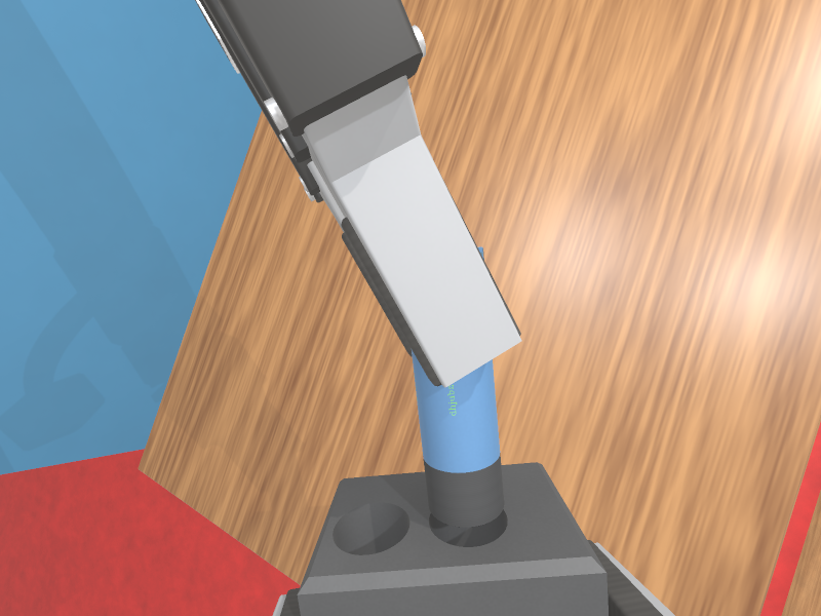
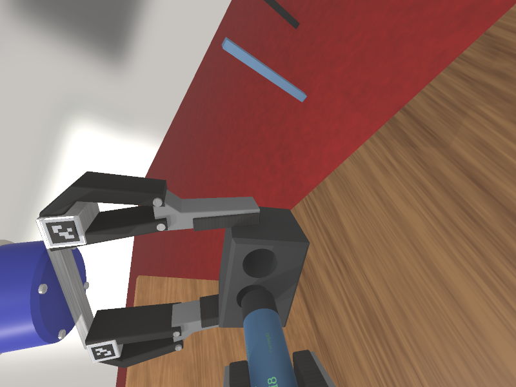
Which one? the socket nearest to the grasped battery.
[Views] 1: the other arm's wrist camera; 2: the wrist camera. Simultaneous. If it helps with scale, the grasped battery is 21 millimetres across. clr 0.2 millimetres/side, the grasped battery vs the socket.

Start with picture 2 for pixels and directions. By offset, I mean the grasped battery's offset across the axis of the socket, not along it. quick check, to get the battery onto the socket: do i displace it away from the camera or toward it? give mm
toward the camera, 1 mm
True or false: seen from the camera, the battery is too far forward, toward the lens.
False
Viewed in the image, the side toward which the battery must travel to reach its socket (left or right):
Left
